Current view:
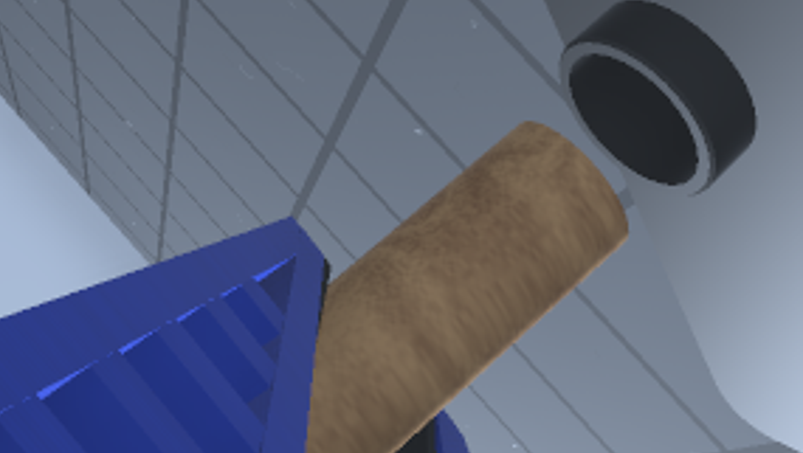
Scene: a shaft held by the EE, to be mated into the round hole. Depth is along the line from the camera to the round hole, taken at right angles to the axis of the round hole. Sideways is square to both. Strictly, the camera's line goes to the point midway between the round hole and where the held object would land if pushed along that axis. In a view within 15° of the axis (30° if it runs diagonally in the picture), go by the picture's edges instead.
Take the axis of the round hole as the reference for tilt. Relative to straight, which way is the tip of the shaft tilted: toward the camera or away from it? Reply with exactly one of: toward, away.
toward

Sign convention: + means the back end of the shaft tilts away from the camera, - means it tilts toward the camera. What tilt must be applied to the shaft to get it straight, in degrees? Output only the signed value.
-4

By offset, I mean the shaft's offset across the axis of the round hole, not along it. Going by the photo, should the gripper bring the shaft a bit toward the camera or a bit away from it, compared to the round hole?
A bit away from the camera, 1.3 mm.

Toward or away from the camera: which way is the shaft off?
Toward the camera

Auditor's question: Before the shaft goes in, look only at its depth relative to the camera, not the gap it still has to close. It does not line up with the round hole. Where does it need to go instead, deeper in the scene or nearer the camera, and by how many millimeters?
Deeper in the scene, 1.3 mm
